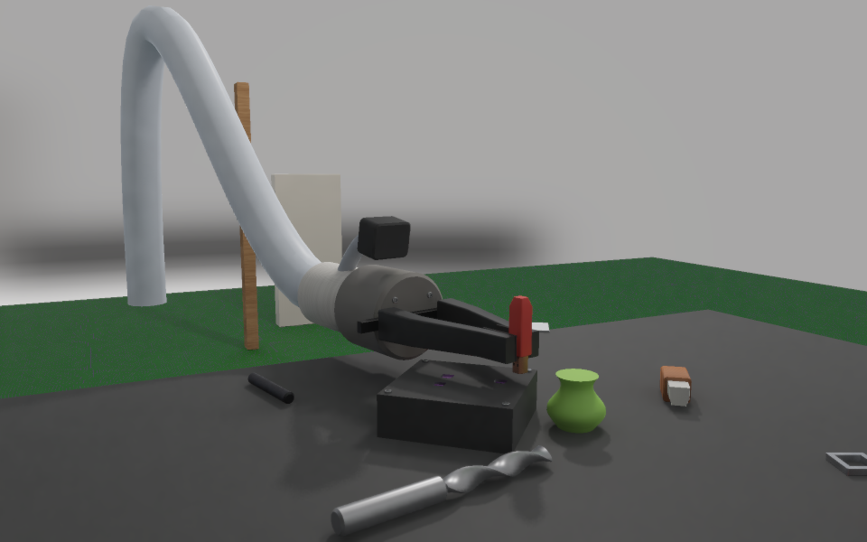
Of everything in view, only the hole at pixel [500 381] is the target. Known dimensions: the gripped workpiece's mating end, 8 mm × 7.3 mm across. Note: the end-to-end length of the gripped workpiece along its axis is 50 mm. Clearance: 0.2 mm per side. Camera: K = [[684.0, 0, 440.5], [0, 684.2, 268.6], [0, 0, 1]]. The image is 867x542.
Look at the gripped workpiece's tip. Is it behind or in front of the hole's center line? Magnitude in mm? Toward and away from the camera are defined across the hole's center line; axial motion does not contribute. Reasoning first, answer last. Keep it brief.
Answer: Leading end at (519, 372), hole at (500, 381)
Gap along the axis ≈ 7.9 mm
Pushed straight in, it lands at (519, 383)
Its miss has a component of 1.8 px toward the viewer
Scale that way ≈ 0.47 px/mm
Offset = 1.8 / 0.47 = 3.8 mm
=> 3.8 mm in front
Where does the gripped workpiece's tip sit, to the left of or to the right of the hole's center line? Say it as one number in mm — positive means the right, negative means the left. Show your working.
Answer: Leading end at (519, 372), hole at (500, 381)
Gap along the axis ≈ 7.9 mm
Pushed straight in, it lands at (519, 383)
Its miss has a component of 18.9 px to the right
Scale that way ≈ 1.52 px/mm
Offset = 18.9 / 1.52 = 12.4 mm
=> 12.4
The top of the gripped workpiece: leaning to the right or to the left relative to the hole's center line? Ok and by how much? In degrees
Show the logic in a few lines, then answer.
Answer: Leading end at (519, 372)
50 mm back along its center line: (520, 297)
If it were straight, that would be at (520, 297)
The difference has a component of 0.0 px to the left
At about 1.56 px/mm, that's 0.0 / 1.56 = 0.0 mm
Its top leans asin(0.0 / 50) = 0° that way
=> 0°
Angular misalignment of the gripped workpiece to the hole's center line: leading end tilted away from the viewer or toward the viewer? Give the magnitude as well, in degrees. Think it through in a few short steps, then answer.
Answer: If it were straight, the gripped workpiece would be seen about 73° from end-on
It's seen about 73° from end-on
Its top leans 73 - 73 = 0°
=> 0°
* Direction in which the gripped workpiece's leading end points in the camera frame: [0.00, 0.99, 0.15]
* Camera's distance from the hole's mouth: 46.3 cm
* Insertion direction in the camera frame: [0.00, 0.99, 0.15]
